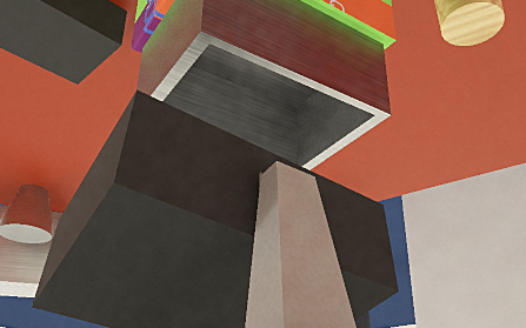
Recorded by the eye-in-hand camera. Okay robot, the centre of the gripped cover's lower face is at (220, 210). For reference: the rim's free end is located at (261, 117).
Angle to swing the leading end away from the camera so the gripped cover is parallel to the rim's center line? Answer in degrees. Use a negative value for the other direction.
-15

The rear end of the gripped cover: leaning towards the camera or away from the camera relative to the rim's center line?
towards
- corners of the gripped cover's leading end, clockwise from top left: (137, 88), (383, 203), (275, 291), (59, 218)
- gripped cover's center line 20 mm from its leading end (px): (213, 298)
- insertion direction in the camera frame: [-0.01, -0.89, 0.45]
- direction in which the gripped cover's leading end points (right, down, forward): [-0.02, -0.75, 0.66]
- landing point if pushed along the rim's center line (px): (225, 116)
